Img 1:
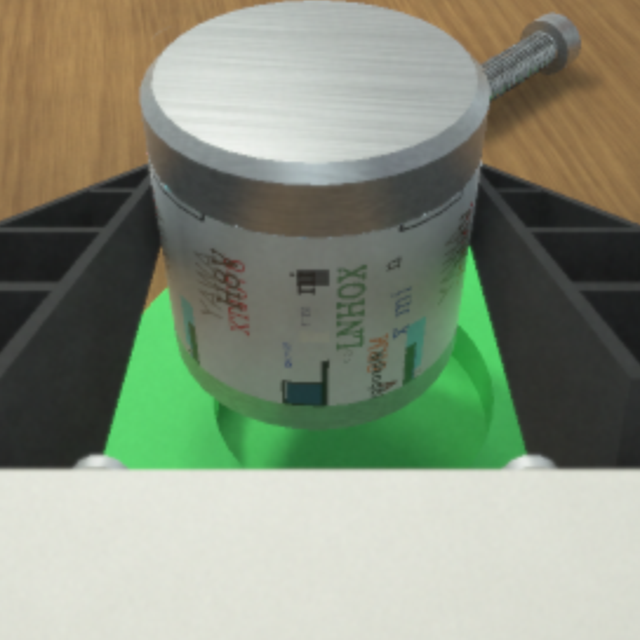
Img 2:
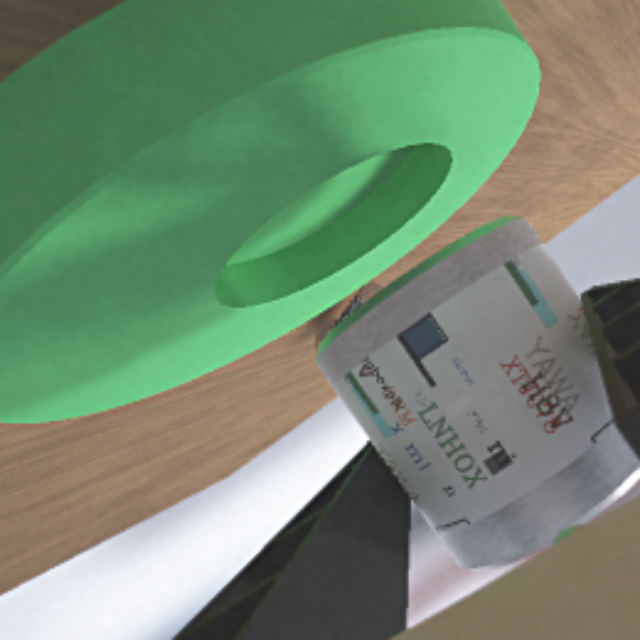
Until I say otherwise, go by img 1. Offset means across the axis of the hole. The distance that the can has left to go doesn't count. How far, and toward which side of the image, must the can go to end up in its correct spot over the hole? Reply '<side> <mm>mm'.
right 7.3mm
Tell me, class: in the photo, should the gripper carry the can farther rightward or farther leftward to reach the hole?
It should carry it farther rightward.
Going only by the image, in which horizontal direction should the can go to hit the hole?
Rightward
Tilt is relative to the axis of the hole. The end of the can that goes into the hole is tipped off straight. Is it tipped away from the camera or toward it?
toward
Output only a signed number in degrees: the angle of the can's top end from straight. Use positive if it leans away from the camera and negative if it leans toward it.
3
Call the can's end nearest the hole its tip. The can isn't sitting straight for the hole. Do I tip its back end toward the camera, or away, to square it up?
Toward
